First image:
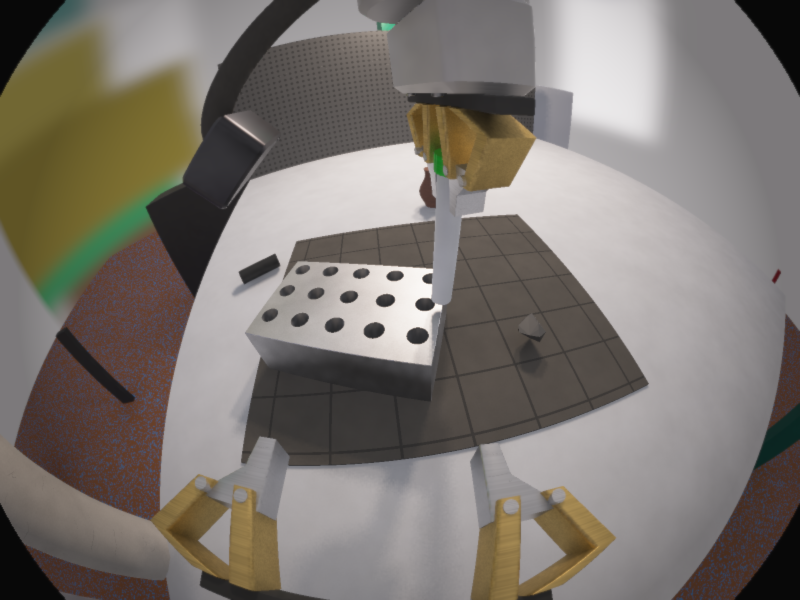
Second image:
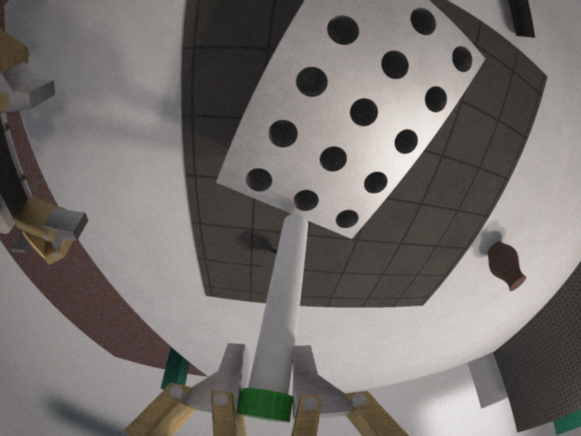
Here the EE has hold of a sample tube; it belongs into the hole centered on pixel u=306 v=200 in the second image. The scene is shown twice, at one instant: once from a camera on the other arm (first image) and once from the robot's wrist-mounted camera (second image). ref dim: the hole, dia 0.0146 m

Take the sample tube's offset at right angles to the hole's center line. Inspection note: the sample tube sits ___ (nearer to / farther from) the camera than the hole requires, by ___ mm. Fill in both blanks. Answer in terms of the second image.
Farther from, 9.4 mm
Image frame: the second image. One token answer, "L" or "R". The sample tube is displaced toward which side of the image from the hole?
L
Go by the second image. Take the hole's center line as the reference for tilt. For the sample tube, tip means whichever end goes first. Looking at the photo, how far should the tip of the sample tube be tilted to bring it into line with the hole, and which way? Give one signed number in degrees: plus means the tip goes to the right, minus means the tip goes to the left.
-7°
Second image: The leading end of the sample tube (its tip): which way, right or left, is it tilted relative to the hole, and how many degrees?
Right, 7°
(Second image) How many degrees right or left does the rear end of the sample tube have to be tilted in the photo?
7° right.
